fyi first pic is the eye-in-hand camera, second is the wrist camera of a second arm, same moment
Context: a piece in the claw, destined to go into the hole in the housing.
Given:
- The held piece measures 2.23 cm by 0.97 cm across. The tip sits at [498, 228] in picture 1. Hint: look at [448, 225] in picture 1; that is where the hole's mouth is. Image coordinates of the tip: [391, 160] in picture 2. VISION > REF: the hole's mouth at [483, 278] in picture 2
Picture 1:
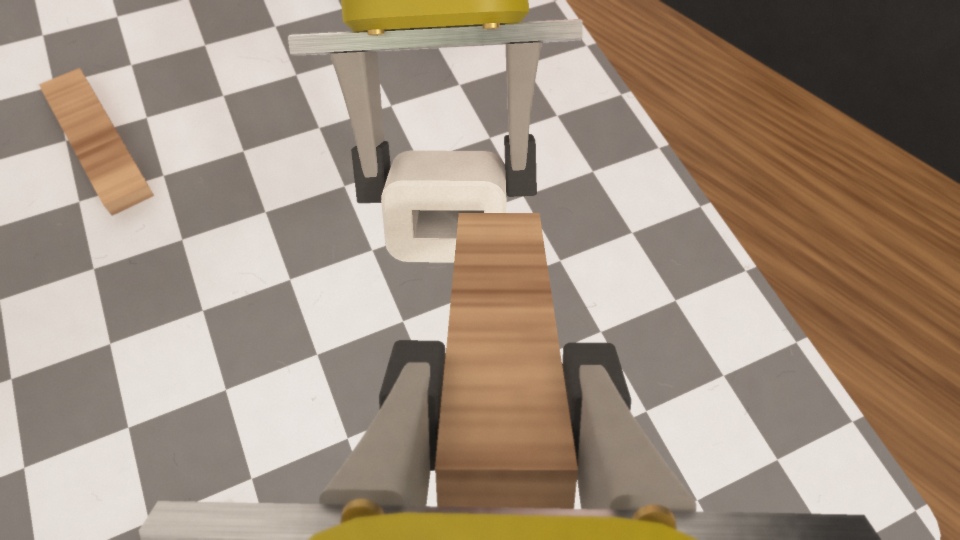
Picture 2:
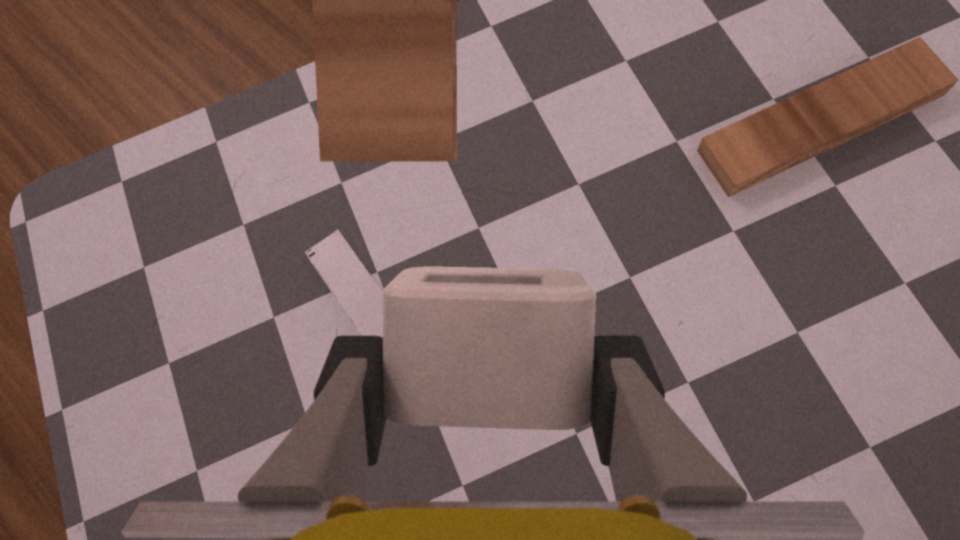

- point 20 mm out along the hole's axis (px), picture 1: [444, 258]
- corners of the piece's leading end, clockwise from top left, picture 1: [458, 213], [539, 213], [538, 244], [459, 244]
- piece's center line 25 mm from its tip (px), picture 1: [500, 274]
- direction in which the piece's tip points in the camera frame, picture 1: [0.01, -0.50, 0.87]
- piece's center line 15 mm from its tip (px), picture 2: [388, 70]
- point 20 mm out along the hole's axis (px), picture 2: [484, 174]
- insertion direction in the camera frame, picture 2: [-0.01, 0.99, 0.16]
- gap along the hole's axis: 22.4 mm
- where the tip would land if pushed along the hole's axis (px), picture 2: [392, 287]
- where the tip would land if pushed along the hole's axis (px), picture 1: [498, 193]
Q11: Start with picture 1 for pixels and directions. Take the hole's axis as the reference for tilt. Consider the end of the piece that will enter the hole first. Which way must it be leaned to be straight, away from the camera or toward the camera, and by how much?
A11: Toward the camera, 3°
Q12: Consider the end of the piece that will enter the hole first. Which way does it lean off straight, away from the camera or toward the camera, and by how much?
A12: Away from the camera, 3°
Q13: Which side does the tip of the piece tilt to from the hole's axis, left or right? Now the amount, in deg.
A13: 0 degrees
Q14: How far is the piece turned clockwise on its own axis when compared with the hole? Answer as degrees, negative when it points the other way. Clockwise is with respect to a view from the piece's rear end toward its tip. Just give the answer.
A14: 0
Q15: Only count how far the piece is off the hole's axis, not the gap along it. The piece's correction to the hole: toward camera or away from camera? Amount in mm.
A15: Away from camera, 12.4 mm.
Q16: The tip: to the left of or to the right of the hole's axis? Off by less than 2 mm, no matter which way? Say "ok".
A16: right
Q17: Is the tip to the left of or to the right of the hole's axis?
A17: right
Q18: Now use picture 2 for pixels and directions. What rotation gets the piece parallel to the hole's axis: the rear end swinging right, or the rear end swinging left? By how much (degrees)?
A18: 1 degree right
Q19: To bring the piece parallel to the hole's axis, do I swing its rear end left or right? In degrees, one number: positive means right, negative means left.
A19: 1
